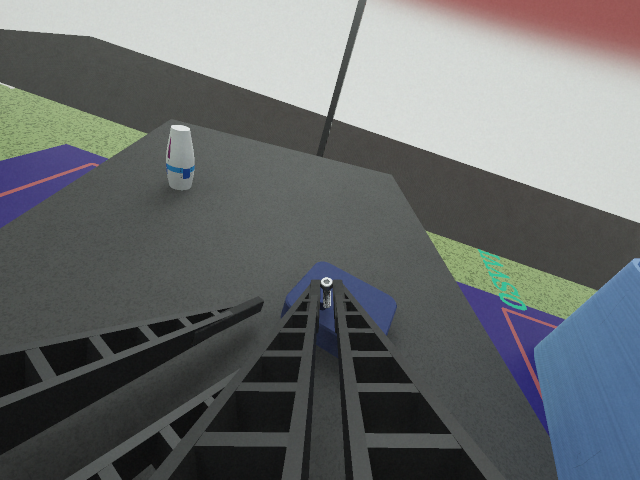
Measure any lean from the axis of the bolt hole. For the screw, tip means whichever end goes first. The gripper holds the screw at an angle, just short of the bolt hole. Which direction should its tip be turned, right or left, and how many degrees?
Left, 14 degrees
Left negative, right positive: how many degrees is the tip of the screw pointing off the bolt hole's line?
14°
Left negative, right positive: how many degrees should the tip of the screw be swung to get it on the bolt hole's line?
-14°
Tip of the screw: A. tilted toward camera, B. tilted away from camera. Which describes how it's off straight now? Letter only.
B
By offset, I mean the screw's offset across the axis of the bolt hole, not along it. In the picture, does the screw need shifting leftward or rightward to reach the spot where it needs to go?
It needs shifting leftward.
